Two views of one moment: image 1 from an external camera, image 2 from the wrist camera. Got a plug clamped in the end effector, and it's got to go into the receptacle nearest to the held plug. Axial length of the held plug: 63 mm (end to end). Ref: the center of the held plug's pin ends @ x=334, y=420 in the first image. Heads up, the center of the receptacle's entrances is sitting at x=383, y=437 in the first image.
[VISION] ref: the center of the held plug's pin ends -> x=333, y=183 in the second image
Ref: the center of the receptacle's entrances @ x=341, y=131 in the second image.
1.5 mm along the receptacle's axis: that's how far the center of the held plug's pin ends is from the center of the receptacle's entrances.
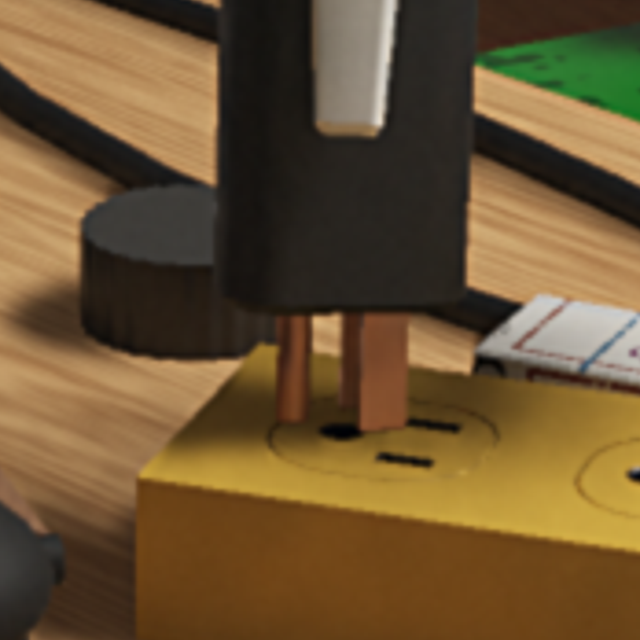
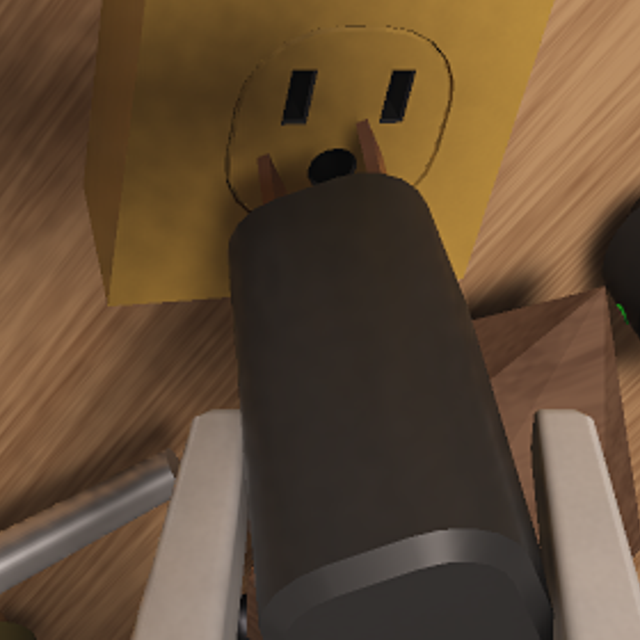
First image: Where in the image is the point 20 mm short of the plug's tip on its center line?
x=339, y=276
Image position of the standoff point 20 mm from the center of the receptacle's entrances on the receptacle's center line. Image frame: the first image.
x=385, y=300
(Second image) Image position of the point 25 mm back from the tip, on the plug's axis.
x=362, y=333
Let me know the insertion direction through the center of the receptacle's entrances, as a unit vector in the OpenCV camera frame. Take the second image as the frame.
[-0.32, -0.56, 0.76]
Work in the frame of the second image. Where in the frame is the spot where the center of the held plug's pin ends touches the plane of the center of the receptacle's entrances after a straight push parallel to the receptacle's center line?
x=329, y=176
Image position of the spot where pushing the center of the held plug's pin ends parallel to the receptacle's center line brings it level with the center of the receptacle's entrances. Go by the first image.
x=334, y=430
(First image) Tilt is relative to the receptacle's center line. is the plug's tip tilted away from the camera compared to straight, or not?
no
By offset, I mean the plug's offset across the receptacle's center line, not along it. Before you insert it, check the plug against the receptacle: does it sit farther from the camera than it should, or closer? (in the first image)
Farther
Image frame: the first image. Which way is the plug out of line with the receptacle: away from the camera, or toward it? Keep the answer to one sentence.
It is out of line away from the camera.
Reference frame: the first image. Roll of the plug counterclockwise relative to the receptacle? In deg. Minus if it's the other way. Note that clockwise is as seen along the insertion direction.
30
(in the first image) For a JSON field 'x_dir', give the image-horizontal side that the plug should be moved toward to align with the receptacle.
right
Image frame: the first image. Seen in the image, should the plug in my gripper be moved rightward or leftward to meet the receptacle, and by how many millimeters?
Rightward, 6.7 mm
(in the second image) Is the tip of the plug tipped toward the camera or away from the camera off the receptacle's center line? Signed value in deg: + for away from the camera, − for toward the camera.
3
